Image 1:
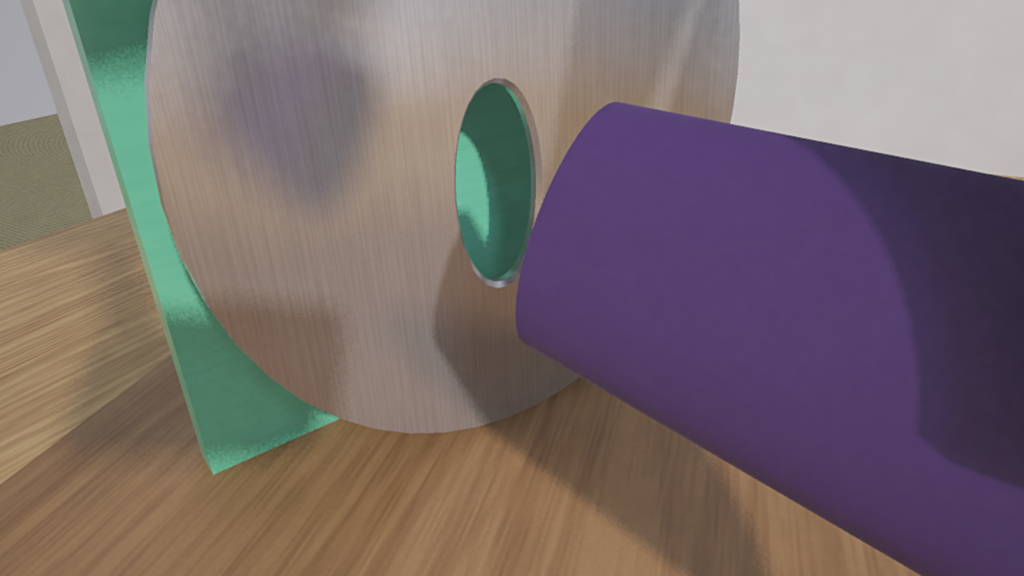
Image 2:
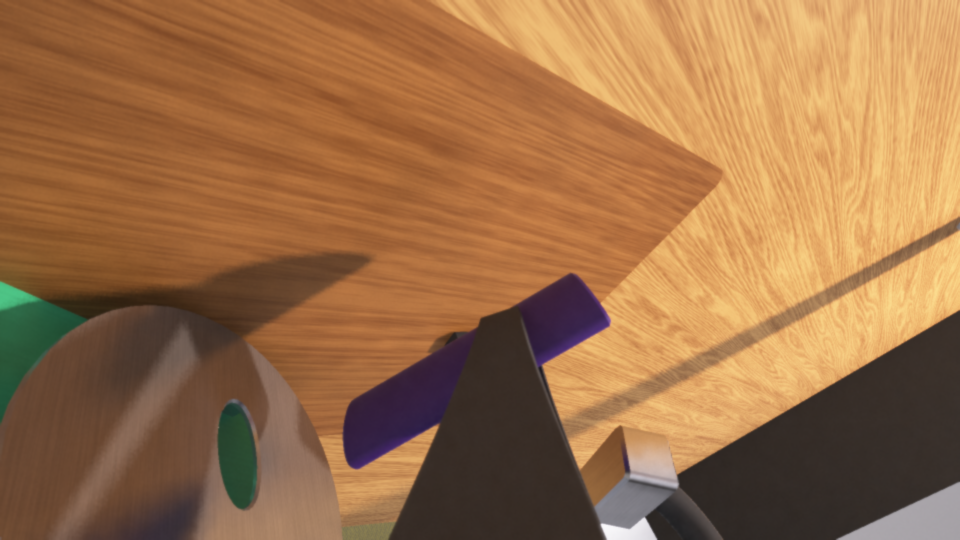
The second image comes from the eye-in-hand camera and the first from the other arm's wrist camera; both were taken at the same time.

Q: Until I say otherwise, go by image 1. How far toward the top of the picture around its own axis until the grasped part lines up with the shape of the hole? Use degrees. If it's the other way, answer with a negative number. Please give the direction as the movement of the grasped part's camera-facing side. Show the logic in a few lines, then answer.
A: Across its tip, its midline runs from (526, 332) to (611, 113)
Matched to the hole, that would run from (568, 325) to (568, 107)
So it's rolled about 30° toward the top of the picture
=> -30
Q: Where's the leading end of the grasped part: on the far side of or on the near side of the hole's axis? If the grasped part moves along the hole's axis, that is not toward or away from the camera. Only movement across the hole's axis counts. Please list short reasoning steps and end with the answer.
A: Image 1: tip at (568, 224), hole at (500, 189)
Image 2: tip at (354, 432), hole at (240, 451)
Let g be the gap along the axis, d the offset away from image 1's camera, and s the offset downward in image 1
s ≈ 1.5 mm
In image 1 it looks 10.9 mm out along the axis: 0.64 g + 0.77 d - 0.01 s = 10.9
In image 2 it looks 36.2 mm out along the axis: 0.82 g - 0.27 d + 0.5 s = 36.2
Solving: g = 37.6 mm, d = -17.1 mm
=> near side
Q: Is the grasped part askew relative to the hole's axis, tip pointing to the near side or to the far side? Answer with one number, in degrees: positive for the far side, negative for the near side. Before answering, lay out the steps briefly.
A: Tip at (568, 224)
50 mm back along its center line: (933, 363)
If it were straight, that would be at (925, 365)
The difference has a component of 6.5 px to the far side
At about 3.36 px/mm, that's 6.5 / 3.36 = 1.9 mm
Its rear end leans asin(1.9 / 50) = 2° that way, so its tip points to the near side
=> -2
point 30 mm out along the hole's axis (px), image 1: (607, 229)
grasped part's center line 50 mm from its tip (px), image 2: (466, 367)
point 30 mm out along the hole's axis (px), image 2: (309, 413)
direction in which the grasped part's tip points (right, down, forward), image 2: [-0.86, 0.51, 0.07]
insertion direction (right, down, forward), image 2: [-0.88, 0.48, 0.05]
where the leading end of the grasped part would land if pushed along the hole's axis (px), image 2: (270, 477)
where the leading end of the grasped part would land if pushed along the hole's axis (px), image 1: (430, 170)
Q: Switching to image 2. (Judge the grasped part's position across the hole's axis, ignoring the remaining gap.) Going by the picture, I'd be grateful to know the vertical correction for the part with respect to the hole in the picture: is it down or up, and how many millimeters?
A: Up, 14.2 mm
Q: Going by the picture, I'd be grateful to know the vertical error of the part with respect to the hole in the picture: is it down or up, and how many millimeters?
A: Down, 14.2 mm
